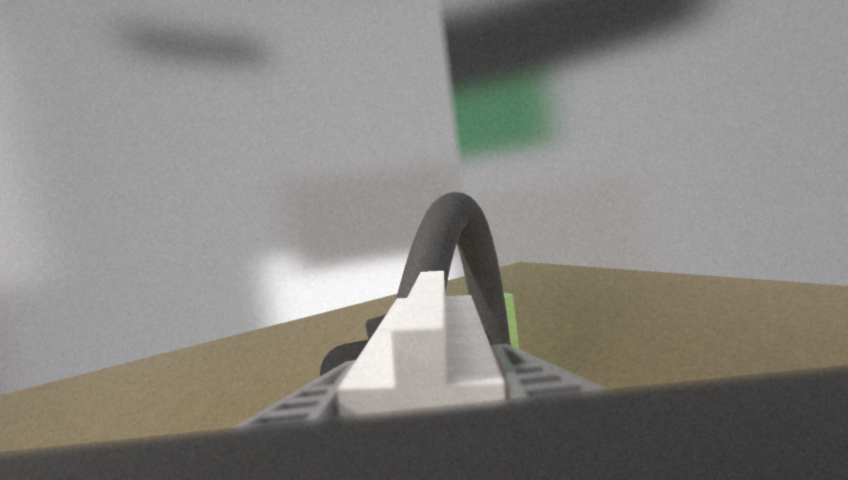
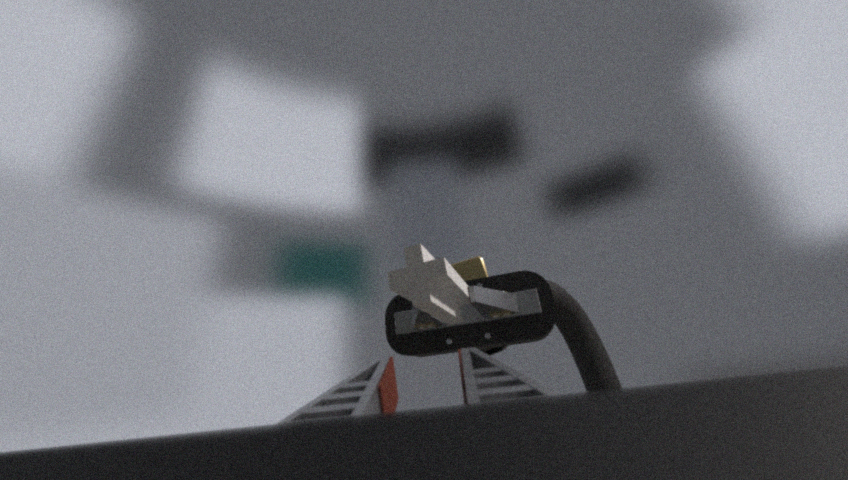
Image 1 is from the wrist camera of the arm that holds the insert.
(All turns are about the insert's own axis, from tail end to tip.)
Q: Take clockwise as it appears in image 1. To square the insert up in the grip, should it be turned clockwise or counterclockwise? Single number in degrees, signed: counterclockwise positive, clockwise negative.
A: 4
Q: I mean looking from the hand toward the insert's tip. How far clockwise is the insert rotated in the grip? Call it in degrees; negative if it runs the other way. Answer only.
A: 4
